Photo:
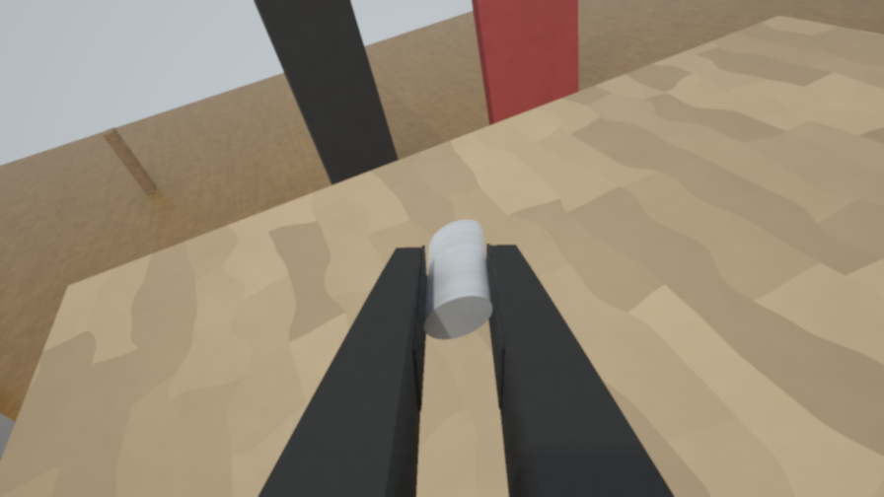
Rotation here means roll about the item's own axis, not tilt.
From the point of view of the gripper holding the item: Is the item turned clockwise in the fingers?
no
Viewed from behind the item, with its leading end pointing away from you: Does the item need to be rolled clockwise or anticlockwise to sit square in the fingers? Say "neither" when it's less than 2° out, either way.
clockwise
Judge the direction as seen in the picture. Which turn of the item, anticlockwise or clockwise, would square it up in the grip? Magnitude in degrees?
clockwise, 30°
